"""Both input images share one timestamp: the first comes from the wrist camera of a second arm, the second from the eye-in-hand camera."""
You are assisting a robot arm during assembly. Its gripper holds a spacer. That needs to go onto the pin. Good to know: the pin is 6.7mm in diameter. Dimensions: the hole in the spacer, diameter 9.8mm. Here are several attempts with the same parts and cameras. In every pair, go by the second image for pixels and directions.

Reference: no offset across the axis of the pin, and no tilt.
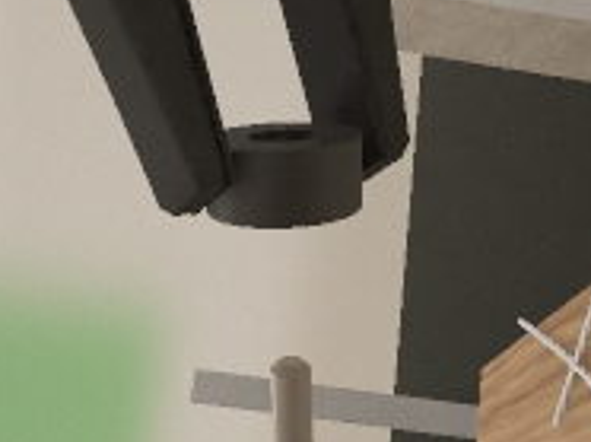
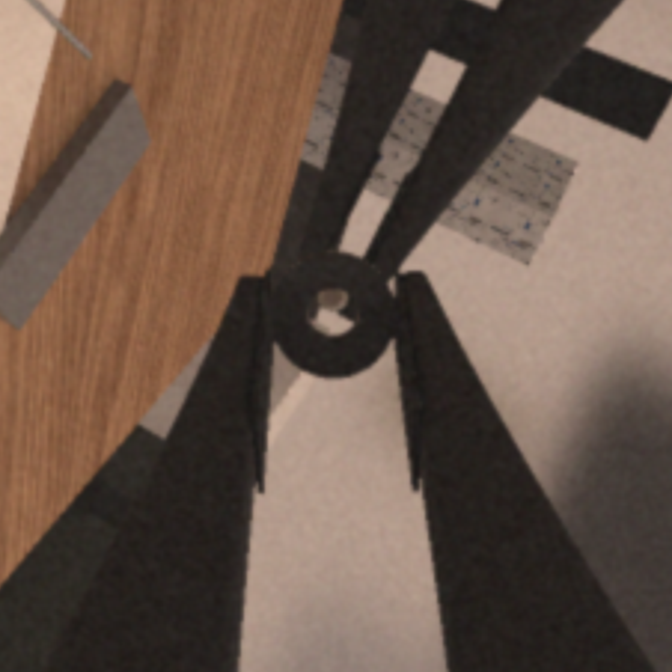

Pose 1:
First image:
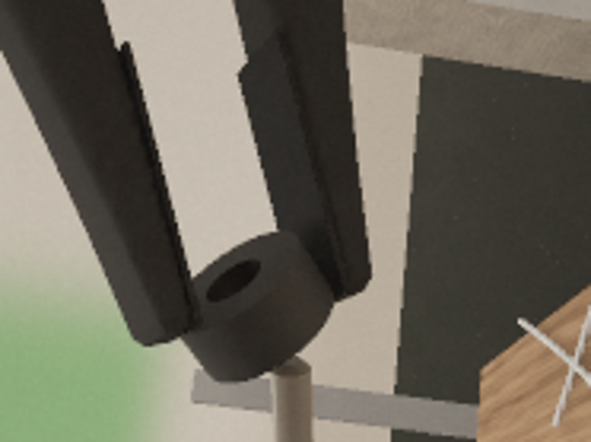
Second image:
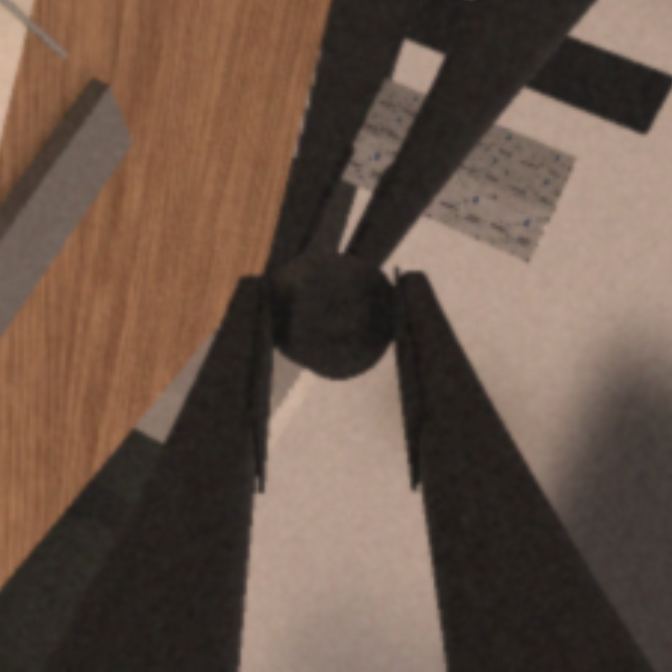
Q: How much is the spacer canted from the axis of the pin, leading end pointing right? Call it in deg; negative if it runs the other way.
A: -30
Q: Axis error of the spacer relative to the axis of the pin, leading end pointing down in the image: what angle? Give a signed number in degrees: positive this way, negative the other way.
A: -5
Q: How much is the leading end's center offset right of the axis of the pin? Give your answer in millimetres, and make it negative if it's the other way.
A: 3.6
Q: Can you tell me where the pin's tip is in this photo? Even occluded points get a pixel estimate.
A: (300, 307)
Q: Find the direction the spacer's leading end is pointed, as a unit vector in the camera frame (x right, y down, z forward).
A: [-0.45, -0.10, 0.89]

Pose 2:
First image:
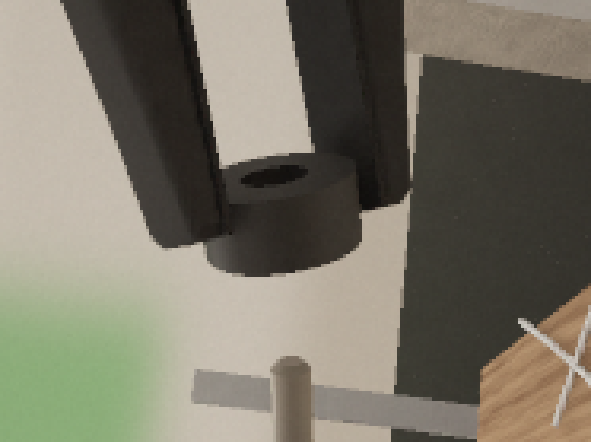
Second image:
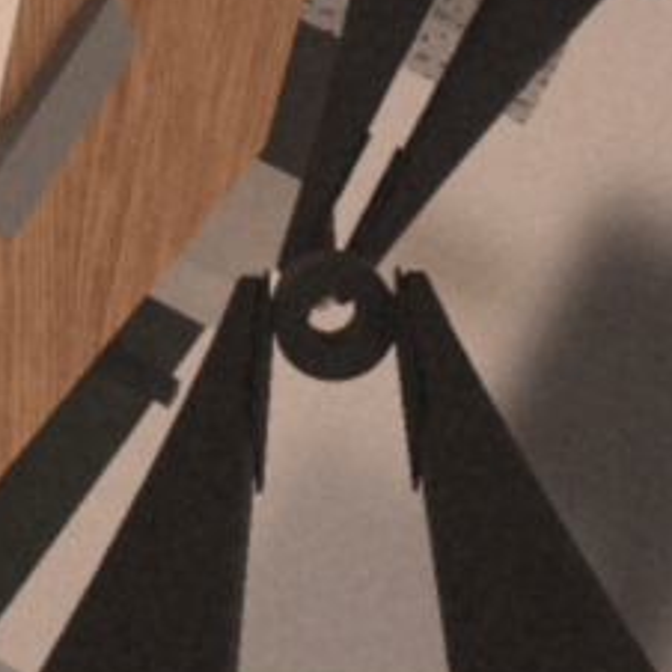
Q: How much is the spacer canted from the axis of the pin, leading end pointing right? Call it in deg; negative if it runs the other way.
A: -7
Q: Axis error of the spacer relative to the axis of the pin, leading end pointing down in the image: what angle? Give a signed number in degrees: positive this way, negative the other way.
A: 0
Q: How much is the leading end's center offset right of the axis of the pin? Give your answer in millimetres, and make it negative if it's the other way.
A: 2.0
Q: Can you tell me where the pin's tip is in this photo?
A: (319, 297)
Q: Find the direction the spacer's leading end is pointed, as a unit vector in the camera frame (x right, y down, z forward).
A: [-0.07, -0.17, 0.98]

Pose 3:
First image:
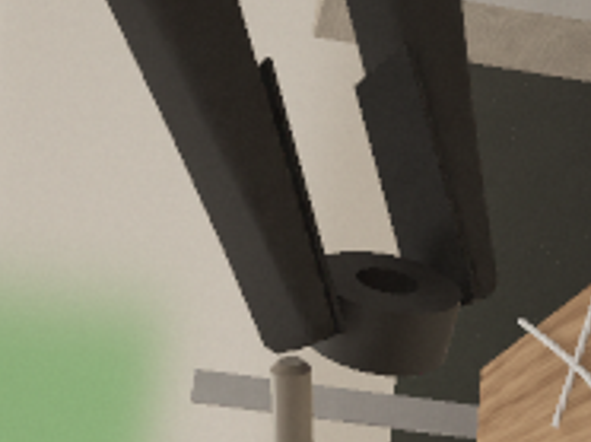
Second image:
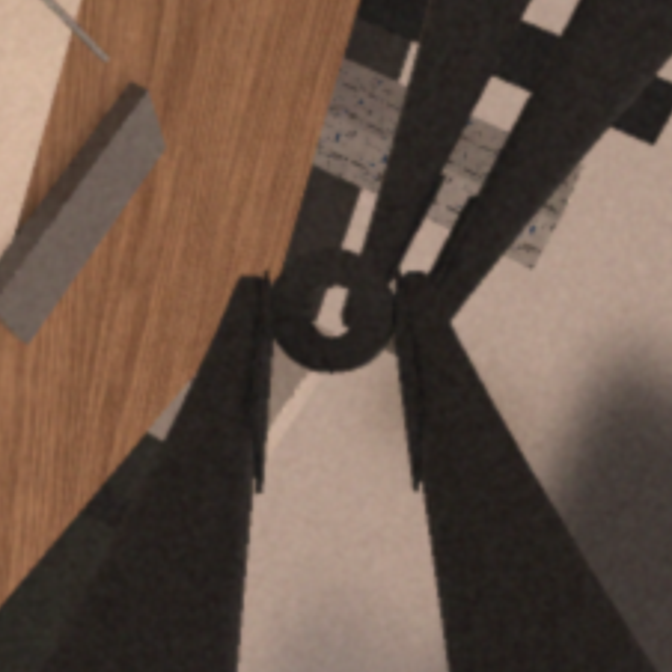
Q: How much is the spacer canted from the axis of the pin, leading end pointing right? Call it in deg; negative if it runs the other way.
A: 8
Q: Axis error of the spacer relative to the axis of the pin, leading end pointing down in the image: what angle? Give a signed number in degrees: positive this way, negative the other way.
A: 9
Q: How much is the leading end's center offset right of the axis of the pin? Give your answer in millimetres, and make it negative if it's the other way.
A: -12.1
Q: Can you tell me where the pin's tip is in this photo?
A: (398, 339)
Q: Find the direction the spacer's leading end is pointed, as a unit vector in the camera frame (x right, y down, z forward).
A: [0.18, 0.15, 0.97]
